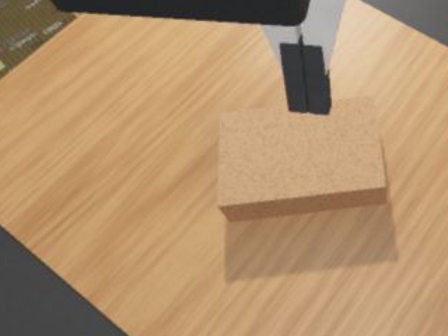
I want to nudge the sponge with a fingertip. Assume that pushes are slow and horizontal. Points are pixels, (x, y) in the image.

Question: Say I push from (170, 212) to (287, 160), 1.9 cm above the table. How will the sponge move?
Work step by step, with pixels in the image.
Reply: In the image, it goes mostly right.
The center of mass is at (303, 158). Projected to the push's height, it's at (302, 154).
The push's line passes through the center of mass.
Pushing right, through the center of mass, slides it with almost no turn.
Answer: It slides along with almost no turn.
